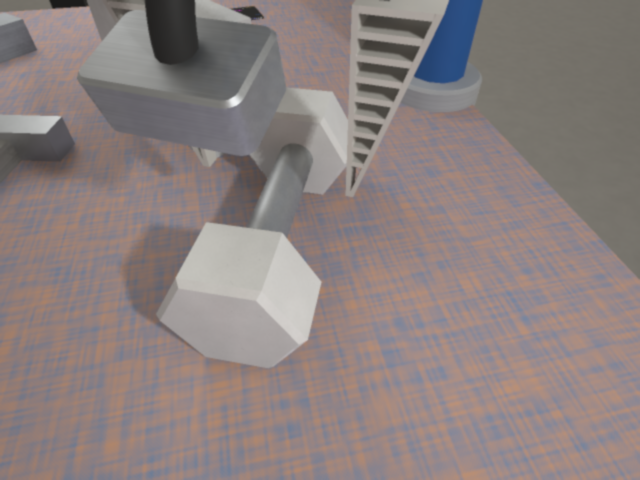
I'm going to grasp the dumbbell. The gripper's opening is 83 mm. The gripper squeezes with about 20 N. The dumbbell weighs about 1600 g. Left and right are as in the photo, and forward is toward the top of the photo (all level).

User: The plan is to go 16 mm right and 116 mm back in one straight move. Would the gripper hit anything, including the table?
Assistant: Yes.
